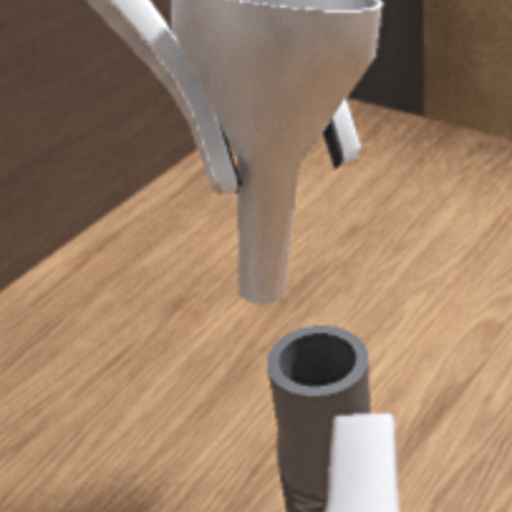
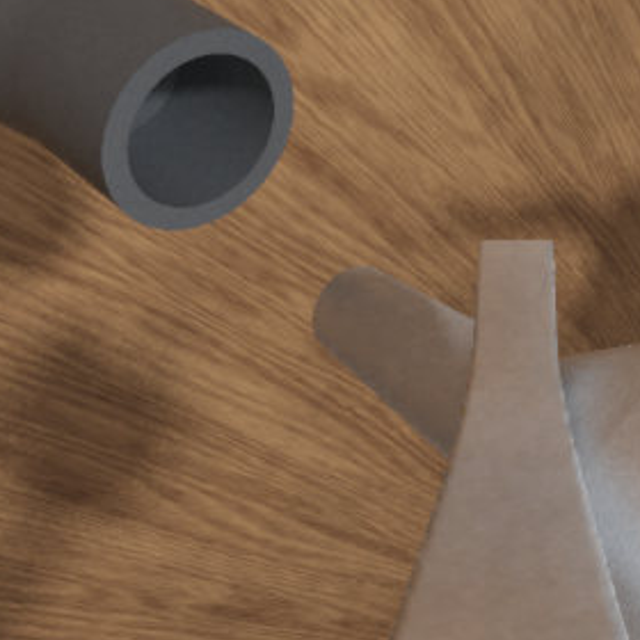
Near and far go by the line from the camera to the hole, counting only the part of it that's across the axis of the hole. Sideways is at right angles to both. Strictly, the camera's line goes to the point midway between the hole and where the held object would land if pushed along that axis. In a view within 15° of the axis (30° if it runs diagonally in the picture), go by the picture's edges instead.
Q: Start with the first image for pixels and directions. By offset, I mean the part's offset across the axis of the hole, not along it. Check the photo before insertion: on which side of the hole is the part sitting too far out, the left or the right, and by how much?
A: The left, 13.0 mm
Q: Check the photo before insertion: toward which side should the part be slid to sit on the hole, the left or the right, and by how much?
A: The right, 13.0 mm
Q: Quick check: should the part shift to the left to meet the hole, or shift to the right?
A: It should shift to the right.
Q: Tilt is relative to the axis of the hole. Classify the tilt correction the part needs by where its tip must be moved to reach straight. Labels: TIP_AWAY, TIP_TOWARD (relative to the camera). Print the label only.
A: TIP_AWAY
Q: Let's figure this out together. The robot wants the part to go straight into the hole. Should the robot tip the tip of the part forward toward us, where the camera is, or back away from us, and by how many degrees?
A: Back away from us, 11 degrees.
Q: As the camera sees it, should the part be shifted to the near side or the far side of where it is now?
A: the far side
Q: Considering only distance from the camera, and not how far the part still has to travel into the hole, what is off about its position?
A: It is too close to the camera
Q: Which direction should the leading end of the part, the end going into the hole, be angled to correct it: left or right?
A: right
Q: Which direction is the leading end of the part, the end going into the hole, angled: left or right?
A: left
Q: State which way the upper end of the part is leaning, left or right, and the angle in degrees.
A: Right, 11 degrees
